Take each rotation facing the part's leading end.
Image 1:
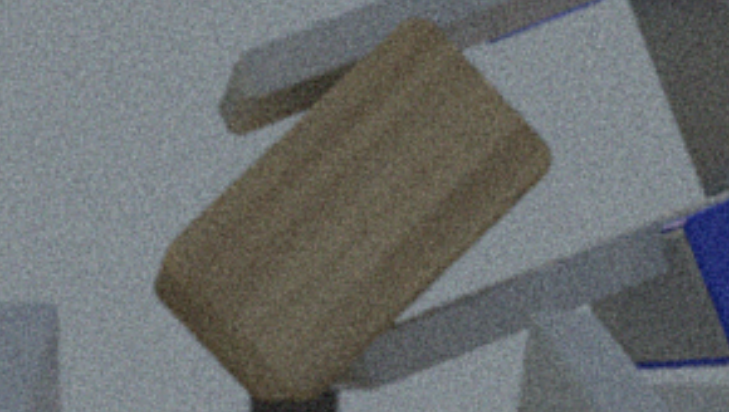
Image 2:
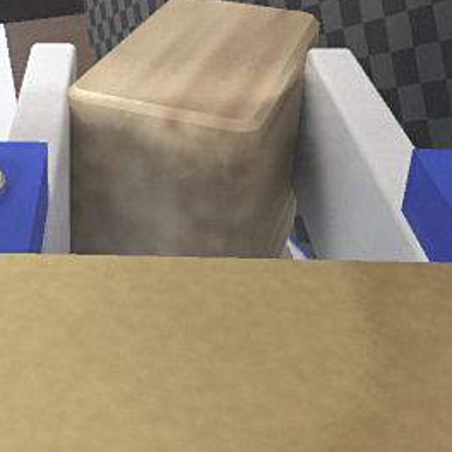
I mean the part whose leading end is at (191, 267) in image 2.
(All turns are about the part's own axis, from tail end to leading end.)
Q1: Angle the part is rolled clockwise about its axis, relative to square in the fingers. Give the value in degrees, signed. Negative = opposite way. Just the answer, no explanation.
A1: -22.1
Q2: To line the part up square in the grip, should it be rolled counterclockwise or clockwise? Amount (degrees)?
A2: Clockwise, 22.1°
